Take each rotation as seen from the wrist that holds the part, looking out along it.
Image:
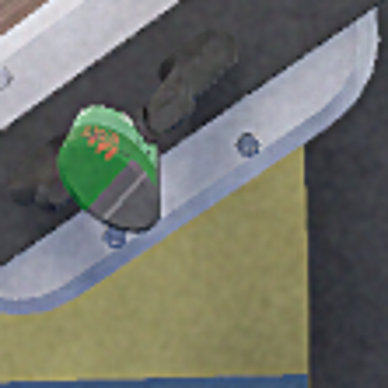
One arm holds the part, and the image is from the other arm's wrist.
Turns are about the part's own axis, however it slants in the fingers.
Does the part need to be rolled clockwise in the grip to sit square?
no
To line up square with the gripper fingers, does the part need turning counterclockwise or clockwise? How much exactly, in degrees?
counterclockwise, 13°
